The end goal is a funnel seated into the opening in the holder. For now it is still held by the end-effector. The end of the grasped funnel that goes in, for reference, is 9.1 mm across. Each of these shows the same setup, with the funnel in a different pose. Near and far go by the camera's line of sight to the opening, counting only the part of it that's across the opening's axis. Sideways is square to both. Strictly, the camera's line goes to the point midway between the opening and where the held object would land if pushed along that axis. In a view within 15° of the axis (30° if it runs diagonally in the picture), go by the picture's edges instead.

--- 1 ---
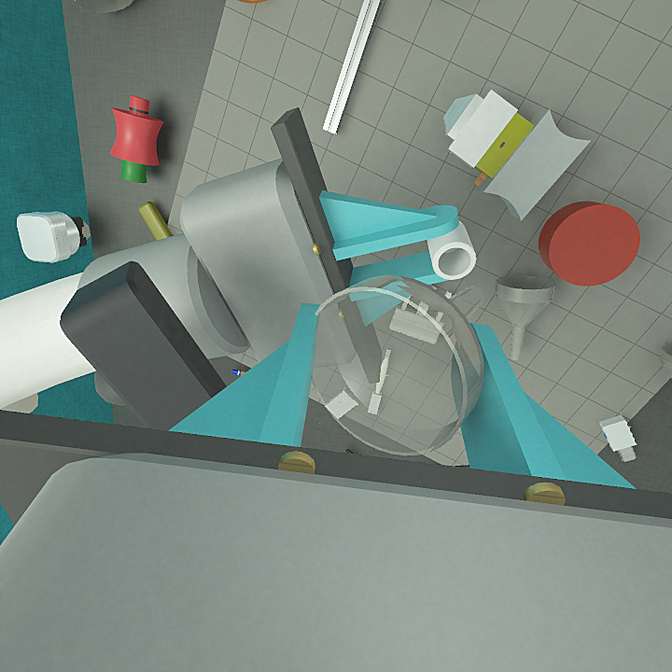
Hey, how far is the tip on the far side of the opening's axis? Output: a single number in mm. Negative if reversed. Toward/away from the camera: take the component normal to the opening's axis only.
-3.4

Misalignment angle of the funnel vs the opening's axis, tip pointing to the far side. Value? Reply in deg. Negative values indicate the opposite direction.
25

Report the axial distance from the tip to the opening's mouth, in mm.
30.5

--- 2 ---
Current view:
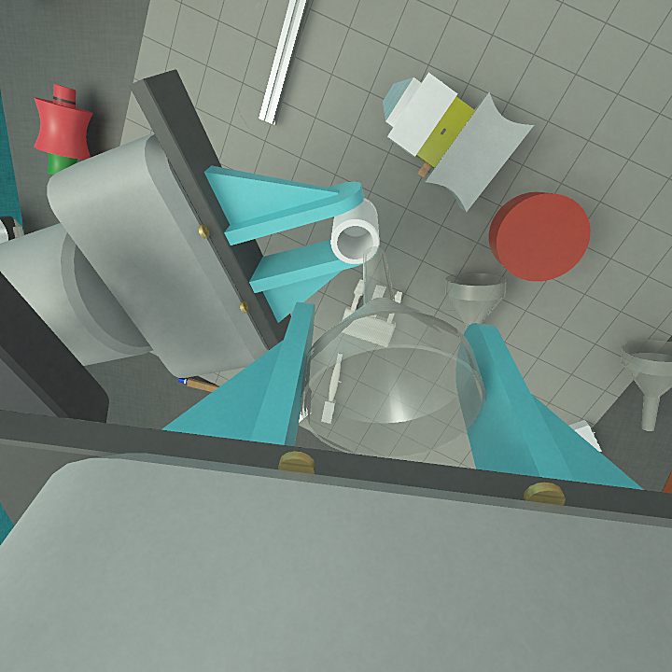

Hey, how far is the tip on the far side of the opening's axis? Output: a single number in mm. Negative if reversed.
1.5

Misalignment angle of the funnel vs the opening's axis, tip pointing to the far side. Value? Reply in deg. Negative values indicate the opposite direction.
-6

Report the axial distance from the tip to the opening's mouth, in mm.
7.3
